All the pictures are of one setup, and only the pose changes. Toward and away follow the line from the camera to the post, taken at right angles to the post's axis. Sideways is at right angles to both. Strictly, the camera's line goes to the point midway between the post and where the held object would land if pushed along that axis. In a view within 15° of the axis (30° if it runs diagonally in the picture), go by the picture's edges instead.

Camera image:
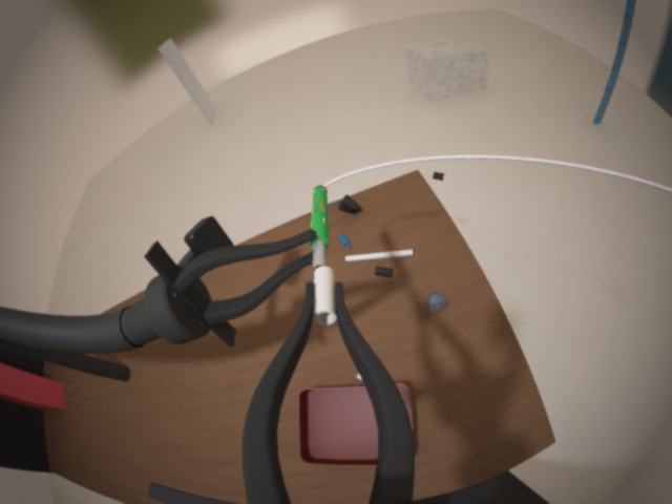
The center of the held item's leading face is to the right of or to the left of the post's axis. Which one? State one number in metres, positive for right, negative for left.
0.0033
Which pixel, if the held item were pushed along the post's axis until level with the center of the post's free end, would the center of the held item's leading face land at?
[324, 269]
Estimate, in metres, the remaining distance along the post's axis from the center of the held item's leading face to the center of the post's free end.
0.0045 m

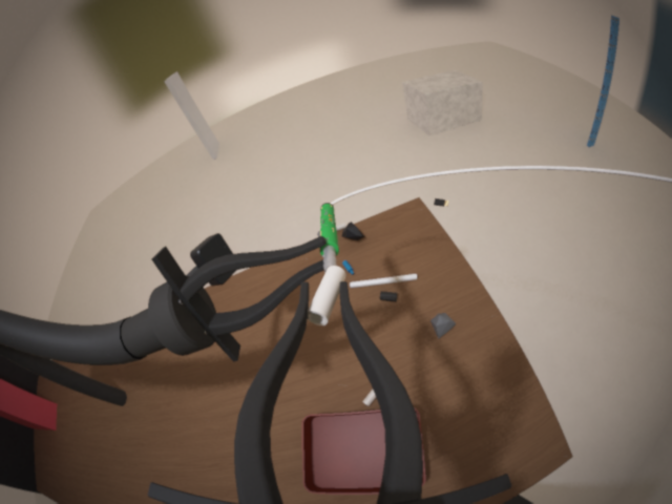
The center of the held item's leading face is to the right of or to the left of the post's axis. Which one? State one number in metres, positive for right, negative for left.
0.0037
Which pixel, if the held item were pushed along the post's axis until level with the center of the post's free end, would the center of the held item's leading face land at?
[336, 269]
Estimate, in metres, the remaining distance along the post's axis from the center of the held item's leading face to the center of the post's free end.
0.0039 m

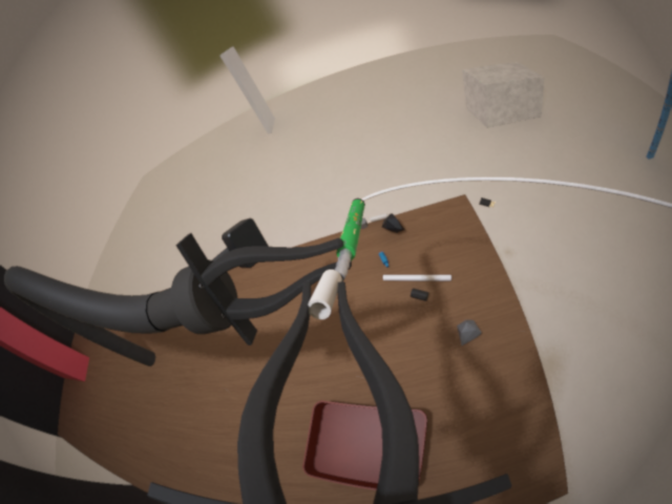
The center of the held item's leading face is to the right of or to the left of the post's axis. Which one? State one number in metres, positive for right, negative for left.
-0.0045
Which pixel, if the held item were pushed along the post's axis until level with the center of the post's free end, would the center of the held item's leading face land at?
[332, 277]
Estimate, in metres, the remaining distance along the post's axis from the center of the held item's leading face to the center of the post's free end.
0.0012 m

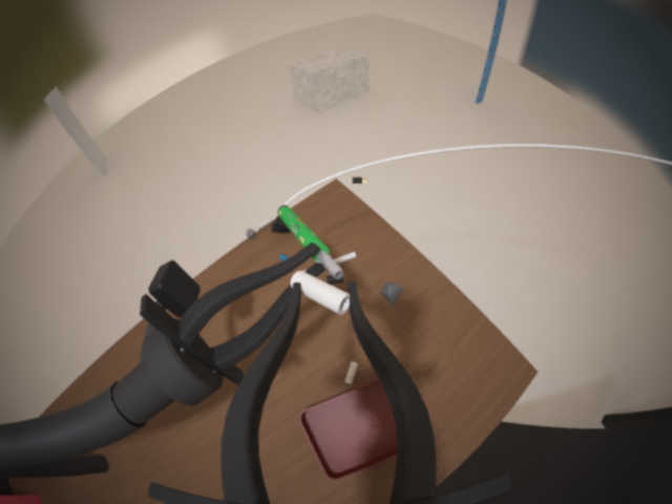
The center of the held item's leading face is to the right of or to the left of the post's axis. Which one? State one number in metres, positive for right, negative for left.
-0.0232
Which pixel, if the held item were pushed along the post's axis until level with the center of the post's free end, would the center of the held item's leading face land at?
[296, 277]
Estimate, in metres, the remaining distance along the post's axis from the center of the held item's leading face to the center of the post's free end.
0.0026 m

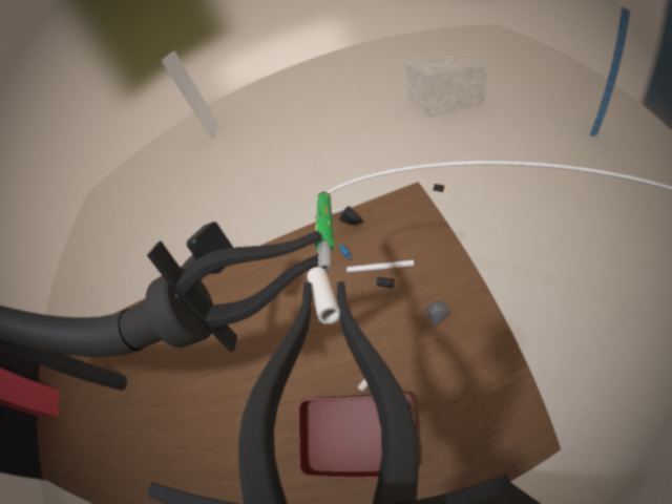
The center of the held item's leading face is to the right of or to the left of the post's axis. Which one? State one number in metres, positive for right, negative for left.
-0.0050
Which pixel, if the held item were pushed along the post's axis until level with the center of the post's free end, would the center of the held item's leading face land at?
[317, 271]
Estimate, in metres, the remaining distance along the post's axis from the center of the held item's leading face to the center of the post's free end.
0.0039 m

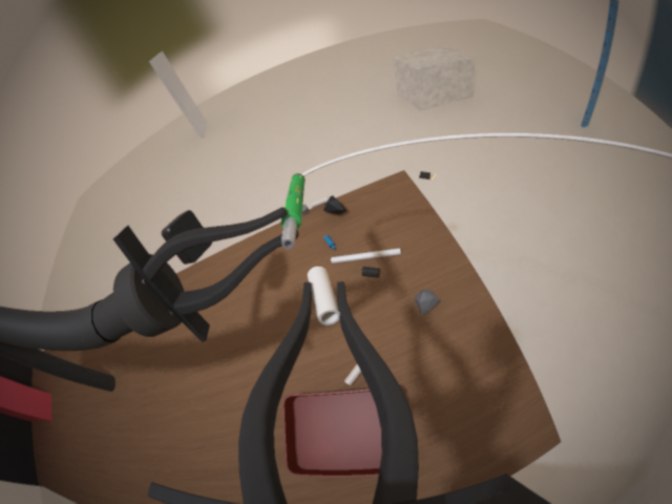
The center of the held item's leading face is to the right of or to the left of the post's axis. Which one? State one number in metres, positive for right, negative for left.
0.0186
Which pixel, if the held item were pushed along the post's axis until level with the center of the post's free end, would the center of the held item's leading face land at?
[317, 273]
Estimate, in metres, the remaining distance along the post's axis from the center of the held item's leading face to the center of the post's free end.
0.0011 m

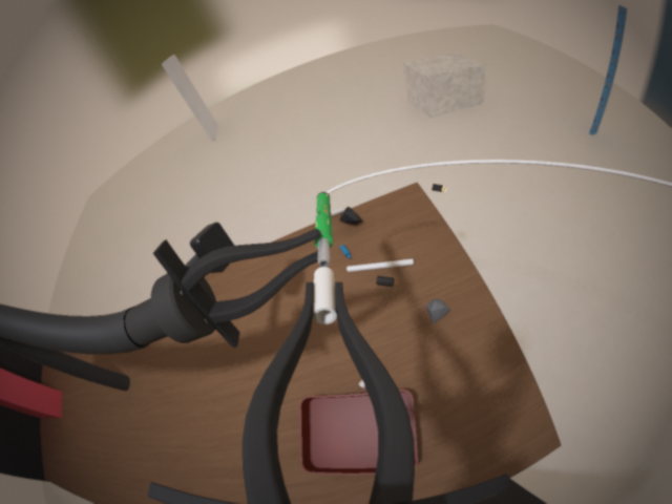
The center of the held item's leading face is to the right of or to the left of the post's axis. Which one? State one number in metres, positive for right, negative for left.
0.0000
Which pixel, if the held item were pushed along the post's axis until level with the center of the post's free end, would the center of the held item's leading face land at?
[324, 264]
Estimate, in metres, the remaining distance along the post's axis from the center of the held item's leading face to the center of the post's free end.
0.0122 m

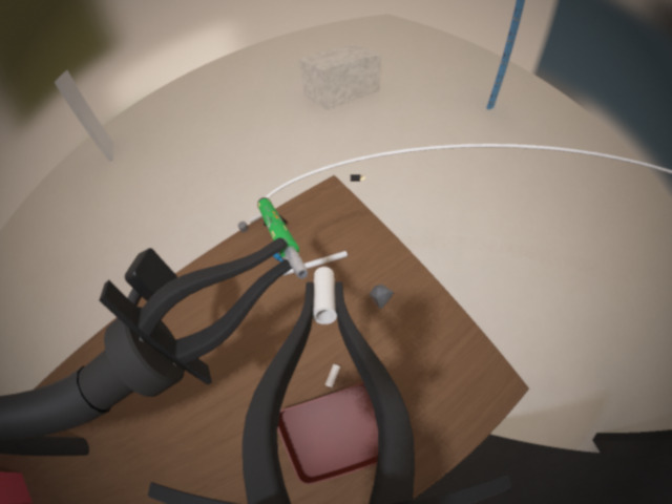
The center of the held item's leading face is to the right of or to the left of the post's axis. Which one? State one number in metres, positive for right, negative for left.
0.0111
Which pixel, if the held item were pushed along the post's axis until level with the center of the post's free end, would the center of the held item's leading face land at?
[322, 271]
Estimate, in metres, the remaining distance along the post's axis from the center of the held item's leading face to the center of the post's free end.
0.0034 m
